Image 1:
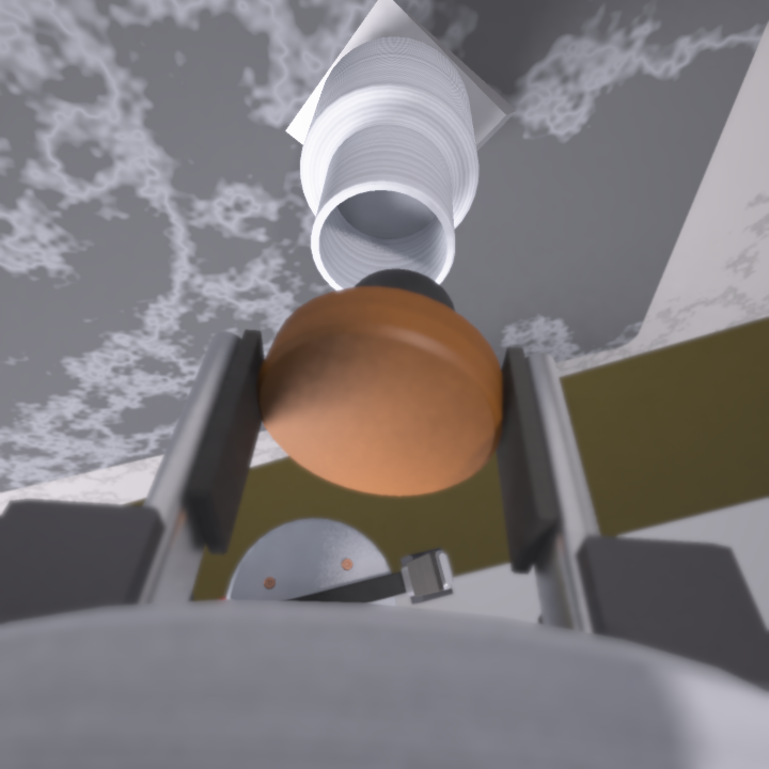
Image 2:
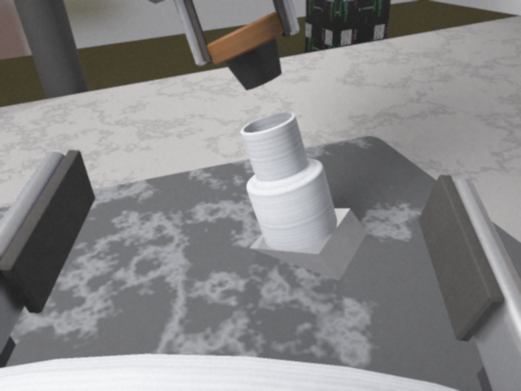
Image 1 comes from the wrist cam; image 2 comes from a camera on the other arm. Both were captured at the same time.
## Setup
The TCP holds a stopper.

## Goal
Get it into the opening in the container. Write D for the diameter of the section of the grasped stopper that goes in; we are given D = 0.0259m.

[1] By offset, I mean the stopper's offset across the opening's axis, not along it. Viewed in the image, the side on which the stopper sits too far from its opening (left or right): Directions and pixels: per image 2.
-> Right

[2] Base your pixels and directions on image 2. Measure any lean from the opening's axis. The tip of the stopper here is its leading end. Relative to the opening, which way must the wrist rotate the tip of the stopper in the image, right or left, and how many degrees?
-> Left, 7 degrees
